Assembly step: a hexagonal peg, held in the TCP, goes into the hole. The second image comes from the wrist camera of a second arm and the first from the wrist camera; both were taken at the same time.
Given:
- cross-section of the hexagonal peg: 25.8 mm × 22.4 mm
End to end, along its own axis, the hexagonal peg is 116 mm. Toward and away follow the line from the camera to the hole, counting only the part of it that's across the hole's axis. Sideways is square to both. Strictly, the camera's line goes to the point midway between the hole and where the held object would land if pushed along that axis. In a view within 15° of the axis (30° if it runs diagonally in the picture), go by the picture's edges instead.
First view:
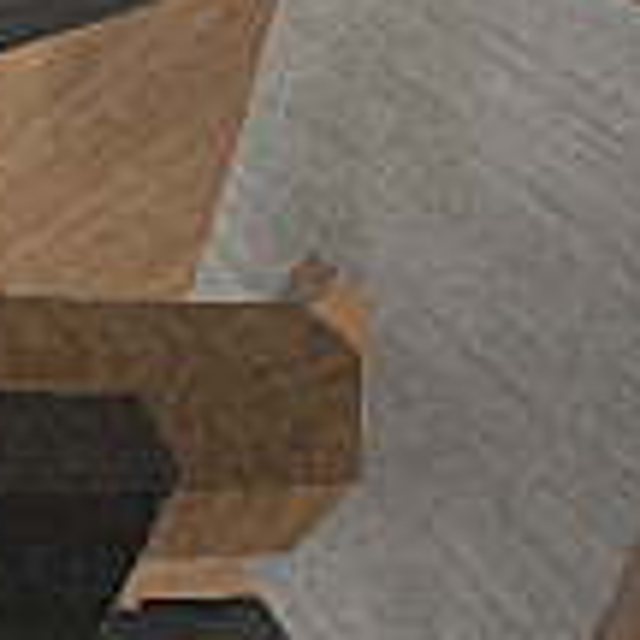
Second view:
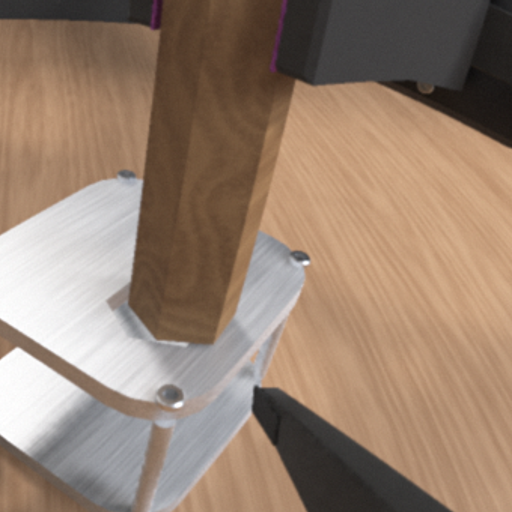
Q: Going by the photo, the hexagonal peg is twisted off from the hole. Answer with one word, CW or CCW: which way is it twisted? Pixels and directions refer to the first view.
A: CCW

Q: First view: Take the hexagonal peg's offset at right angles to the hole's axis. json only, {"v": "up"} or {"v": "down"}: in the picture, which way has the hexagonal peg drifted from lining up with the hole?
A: {"v": "down"}

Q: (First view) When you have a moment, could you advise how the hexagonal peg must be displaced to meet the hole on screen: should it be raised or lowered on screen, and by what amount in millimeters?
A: Raised, 5 mm
